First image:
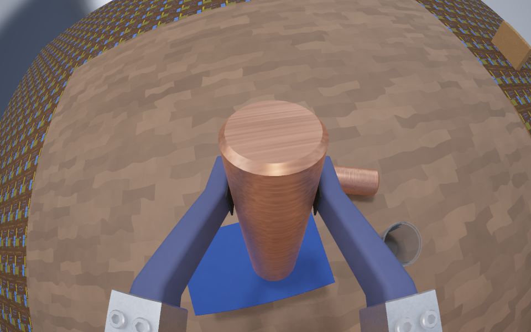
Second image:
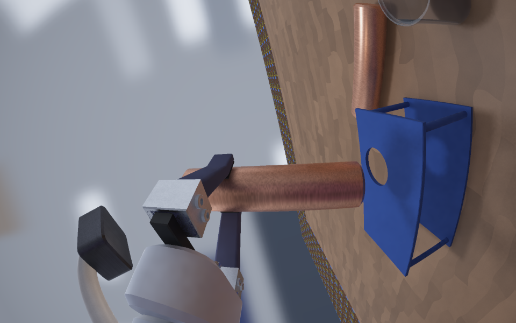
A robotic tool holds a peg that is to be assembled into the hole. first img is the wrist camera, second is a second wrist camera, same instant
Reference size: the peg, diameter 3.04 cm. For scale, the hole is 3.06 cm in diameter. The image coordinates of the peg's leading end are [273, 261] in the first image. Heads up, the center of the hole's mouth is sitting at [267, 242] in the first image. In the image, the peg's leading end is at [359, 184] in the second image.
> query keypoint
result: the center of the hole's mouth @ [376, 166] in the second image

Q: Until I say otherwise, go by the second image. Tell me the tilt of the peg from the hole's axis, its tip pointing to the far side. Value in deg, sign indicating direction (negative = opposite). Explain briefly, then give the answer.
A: If it were straight, the peg would be seen about 65° from end-on
It's seen about 74° from end-on
Its rear end leans 74 - 65 = 9° to the far side, so its tip points to the near side
Answer: -9

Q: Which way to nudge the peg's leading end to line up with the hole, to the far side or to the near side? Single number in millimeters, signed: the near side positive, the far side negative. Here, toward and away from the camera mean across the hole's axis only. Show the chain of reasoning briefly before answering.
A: Tip at [359, 184], hole at [376, 166]
Gap along the axis ≈ 26.0 mm
Pushed straight in, it lands at [389, 172]
Its miss has a component of 11.0 px to the near side
Scale that way ≈ 0.69 px/mm
Offset = 11.0 / 0.69 = 15.9 mm
Answer: -15.9

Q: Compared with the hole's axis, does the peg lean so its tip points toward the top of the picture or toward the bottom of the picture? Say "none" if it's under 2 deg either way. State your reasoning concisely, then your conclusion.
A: Tip at [359, 184]
50 mm back along its center line: [284, 187]
If it were straight, that would be at [287, 208]
The difference has a component of 20.5 px toward the top of the picture
At about 1.58 px/mm, that's 20.5 / 1.58 = 13.0 mm
Its rear end leans asin(13.0 / 50) = 15° that way, so its tip points toward the bottom of the picture
Answer: down
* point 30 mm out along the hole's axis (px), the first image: [263, 238]
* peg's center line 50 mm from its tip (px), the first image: [273, 233]
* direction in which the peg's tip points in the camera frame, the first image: [0.00, 0.67, 0.75]
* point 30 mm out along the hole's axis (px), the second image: [342, 178]
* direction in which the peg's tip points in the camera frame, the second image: [0.99, -0.05, -0.14]
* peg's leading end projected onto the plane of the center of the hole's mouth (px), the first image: [275, 261]
